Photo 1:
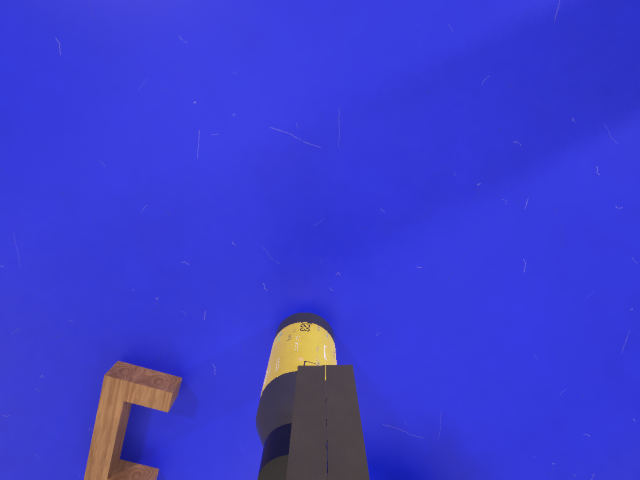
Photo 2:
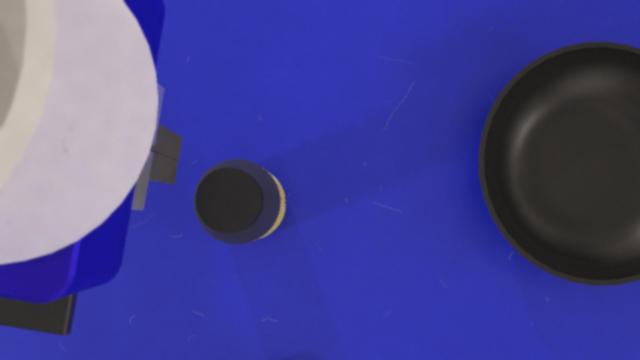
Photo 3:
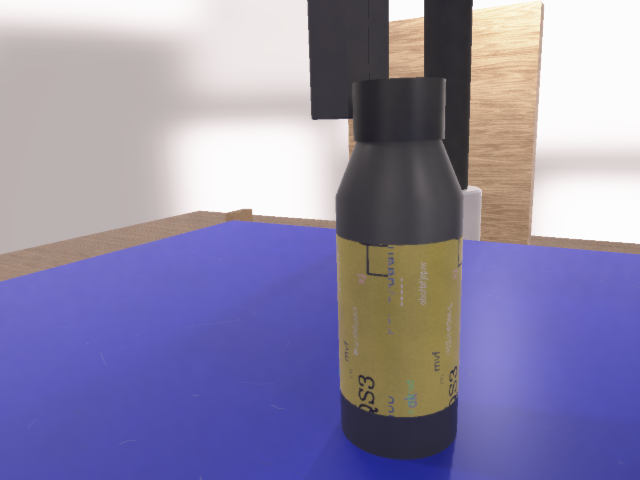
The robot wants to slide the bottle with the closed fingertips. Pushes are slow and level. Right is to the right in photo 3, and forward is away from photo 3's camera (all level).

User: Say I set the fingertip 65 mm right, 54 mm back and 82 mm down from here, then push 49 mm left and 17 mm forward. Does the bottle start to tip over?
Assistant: No.
